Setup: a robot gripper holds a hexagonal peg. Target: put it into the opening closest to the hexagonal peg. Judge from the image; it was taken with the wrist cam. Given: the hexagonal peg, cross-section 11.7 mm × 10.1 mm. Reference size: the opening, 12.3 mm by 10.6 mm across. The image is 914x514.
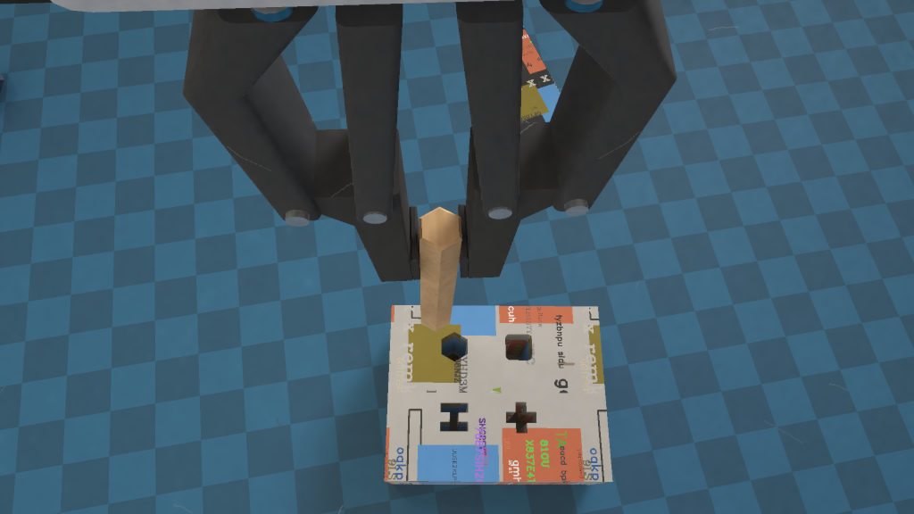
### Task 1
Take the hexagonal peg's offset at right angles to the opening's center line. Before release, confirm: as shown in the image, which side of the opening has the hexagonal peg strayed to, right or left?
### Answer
Left

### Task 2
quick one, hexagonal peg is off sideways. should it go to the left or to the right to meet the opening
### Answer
to the right

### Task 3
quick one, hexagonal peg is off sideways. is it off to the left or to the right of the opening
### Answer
to the left

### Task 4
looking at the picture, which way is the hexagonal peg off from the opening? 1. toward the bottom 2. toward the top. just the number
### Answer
2

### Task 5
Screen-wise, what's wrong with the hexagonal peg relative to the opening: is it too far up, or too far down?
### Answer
It's too far up on the screen.

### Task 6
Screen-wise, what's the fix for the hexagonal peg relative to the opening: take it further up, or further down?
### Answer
Take it further down on the screen.

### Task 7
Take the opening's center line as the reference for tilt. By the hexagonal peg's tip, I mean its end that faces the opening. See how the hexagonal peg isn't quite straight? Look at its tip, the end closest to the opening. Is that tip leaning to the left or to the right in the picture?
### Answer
Left
